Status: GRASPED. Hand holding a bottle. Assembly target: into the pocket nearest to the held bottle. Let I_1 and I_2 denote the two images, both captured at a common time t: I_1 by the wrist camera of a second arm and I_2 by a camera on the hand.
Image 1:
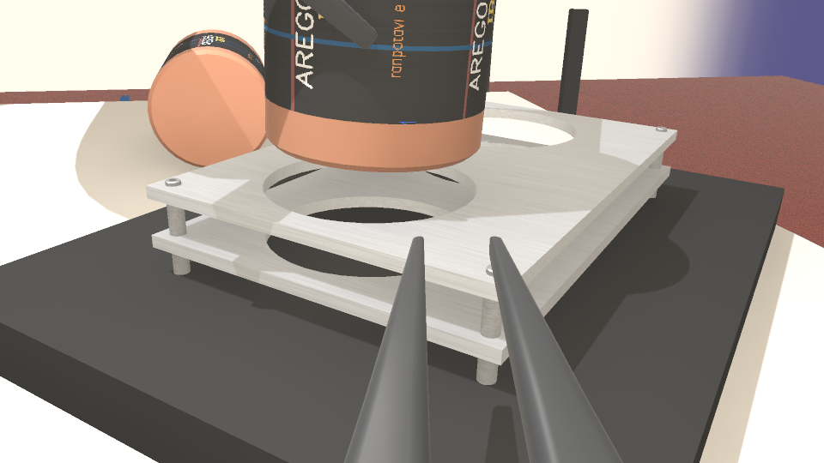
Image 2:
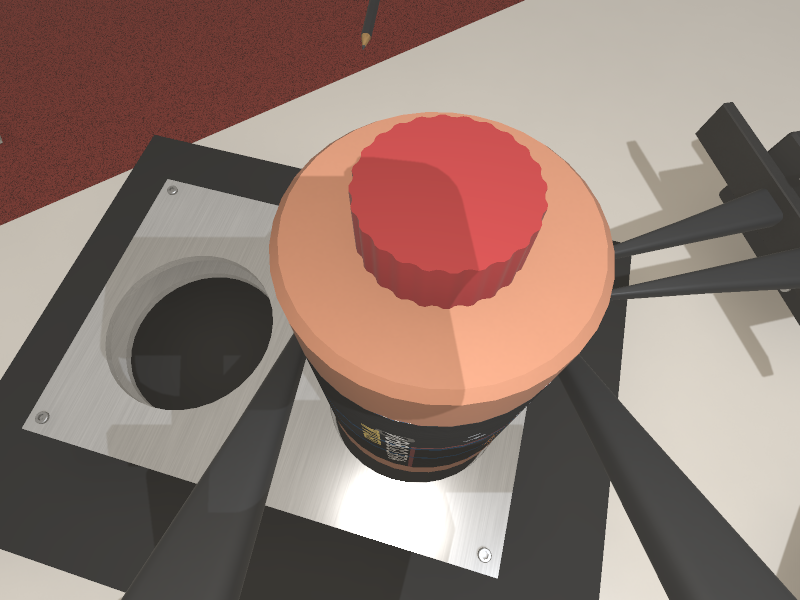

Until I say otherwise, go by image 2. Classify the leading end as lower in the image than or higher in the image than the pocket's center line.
Higher
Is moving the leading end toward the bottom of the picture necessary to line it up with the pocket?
Yes
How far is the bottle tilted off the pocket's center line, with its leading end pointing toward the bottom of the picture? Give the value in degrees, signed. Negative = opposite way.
2.0
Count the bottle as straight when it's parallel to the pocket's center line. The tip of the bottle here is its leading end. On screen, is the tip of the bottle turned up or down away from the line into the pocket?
down
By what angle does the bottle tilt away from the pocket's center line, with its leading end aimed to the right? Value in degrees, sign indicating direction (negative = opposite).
0.3
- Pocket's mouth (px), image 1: (370, 183)
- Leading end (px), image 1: (374, 141)
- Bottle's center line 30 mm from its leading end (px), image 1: (378, 38)
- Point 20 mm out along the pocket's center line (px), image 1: (371, 119)
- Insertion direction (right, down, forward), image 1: [-0.03, 0.92, 0.38]
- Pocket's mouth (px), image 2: (416, 390)
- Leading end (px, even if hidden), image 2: (419, 377)
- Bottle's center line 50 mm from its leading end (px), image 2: (428, 318)
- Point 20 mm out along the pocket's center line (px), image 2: (418, 375)
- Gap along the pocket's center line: 13.8 mm
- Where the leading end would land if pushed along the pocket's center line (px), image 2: (417, 387)
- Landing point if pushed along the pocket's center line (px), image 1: (373, 184)
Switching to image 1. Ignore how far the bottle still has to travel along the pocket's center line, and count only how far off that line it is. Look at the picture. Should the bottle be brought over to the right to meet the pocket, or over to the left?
left
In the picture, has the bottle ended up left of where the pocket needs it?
No
